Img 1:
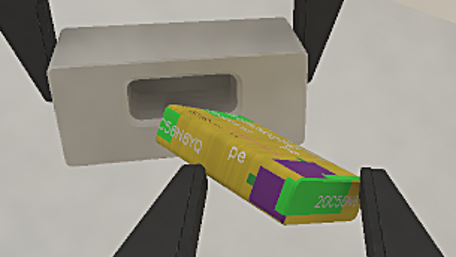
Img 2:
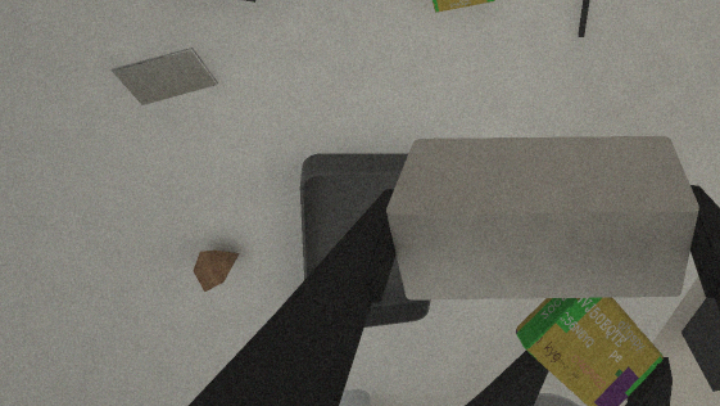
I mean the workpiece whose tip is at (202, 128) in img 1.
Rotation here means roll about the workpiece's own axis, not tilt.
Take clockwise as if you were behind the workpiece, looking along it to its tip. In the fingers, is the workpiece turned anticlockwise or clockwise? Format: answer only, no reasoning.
Clockwise
